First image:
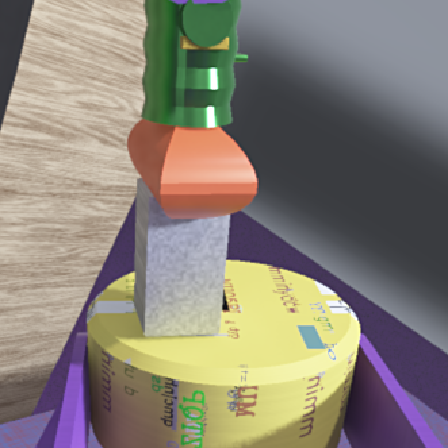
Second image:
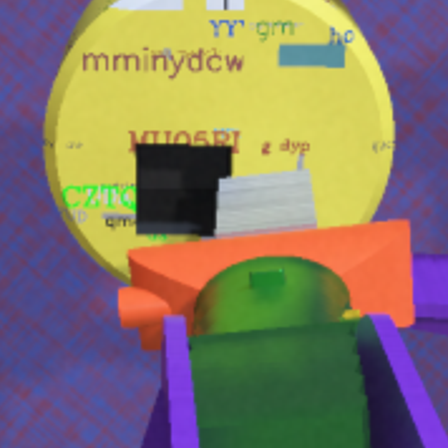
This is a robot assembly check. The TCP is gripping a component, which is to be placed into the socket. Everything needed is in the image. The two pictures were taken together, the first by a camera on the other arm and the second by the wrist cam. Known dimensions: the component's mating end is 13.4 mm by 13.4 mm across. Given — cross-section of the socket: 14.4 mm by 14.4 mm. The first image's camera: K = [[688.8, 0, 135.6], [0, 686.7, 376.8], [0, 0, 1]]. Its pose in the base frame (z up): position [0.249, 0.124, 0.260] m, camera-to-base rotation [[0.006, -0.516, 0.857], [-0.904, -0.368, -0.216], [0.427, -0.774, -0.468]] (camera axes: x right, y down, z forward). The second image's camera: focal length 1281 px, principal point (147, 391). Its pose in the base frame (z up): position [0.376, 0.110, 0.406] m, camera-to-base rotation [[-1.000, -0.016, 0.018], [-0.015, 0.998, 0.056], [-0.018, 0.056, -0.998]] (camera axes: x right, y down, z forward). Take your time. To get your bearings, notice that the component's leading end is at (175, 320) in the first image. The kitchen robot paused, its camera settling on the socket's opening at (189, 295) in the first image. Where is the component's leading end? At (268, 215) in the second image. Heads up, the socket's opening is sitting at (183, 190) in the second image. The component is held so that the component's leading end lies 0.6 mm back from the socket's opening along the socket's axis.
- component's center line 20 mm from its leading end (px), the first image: (180, 212)
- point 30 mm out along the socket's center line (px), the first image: (196, 139)
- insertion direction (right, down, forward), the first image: [0.00, 0.86, 0.52]
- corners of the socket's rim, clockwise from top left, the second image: (135, 143), (233, 144), (230, 236), (135, 235)
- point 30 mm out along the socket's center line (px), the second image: (183, 269)
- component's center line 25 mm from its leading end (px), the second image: (270, 277)
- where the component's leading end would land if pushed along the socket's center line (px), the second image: (268, 213)
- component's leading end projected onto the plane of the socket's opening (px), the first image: (174, 323)

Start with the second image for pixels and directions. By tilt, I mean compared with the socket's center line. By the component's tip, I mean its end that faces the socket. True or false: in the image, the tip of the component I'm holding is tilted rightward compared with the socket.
True

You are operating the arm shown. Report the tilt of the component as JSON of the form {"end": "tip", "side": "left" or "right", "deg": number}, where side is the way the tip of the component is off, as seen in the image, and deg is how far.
{"end": "tip", "side": "right", "deg": 3}

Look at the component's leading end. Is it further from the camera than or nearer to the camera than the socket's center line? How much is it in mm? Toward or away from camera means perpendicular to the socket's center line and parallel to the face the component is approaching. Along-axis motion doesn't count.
5 mm further

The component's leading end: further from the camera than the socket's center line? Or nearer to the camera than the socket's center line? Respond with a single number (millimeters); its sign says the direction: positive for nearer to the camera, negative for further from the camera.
-5

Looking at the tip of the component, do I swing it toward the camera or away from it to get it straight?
Toward

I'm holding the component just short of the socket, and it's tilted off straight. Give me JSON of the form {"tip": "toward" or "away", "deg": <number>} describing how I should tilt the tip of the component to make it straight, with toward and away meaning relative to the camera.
{"tip": "toward", "deg": 2}

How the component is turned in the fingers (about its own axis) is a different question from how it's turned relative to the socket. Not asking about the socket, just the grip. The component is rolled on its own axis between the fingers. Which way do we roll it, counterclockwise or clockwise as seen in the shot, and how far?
Clockwise, 8°

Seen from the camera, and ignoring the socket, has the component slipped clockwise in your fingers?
No

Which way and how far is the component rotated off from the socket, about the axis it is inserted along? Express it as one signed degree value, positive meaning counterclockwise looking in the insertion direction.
+8°

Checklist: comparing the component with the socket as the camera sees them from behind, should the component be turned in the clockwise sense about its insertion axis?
Yes

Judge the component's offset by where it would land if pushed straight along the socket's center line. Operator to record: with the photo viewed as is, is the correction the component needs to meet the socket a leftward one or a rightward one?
Leftward

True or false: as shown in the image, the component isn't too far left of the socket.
True
